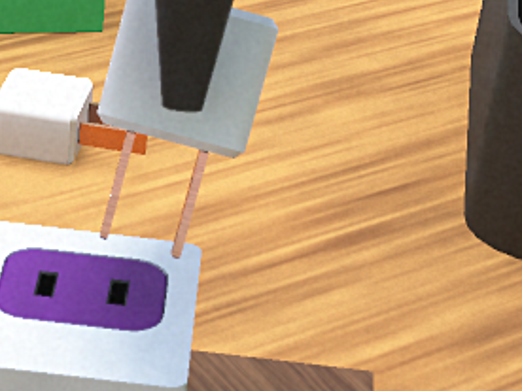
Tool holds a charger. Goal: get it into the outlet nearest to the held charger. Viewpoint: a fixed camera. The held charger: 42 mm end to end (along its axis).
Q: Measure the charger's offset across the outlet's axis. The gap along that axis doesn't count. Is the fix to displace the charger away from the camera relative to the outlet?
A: Yes
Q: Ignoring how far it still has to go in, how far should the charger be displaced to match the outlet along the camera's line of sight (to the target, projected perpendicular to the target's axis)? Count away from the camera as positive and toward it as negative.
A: +1.0 mm
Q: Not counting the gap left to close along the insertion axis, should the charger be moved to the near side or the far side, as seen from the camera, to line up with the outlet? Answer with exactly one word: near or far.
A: far
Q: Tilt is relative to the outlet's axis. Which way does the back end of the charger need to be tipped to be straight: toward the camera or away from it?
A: The back end needs to be tipped toward the camera.
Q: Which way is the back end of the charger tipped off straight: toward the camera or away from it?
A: The back end is tipped away from the camera.
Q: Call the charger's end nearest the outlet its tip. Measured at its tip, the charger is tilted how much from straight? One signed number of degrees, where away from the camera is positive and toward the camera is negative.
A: -25°
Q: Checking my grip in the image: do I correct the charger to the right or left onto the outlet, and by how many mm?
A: Left, 9.2 mm
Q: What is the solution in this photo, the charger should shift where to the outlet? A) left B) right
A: A
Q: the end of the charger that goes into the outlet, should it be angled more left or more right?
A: right
